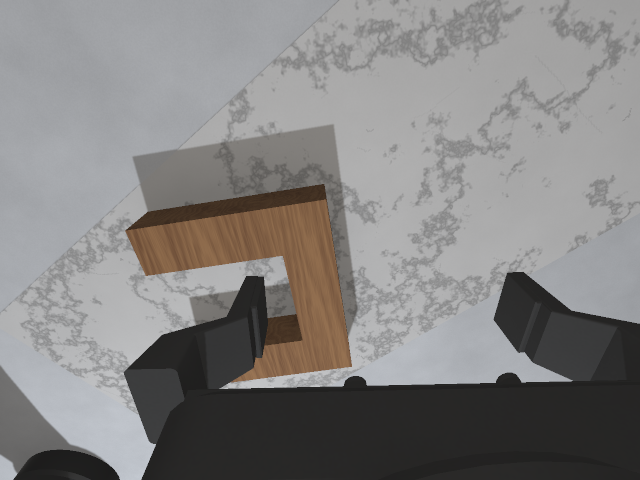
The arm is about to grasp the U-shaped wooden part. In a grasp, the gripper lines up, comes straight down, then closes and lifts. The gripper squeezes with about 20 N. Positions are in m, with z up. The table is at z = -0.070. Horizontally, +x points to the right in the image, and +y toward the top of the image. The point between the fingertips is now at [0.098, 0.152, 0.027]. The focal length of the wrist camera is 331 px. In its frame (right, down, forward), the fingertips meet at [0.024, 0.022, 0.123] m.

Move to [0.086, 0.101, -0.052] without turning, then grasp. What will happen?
It's held firmly, and lifts cleanly.

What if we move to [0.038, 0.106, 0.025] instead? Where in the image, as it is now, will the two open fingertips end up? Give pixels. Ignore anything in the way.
[136, 385] and [336, 381]

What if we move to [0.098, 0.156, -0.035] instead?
[279, 223] and [442, 221]
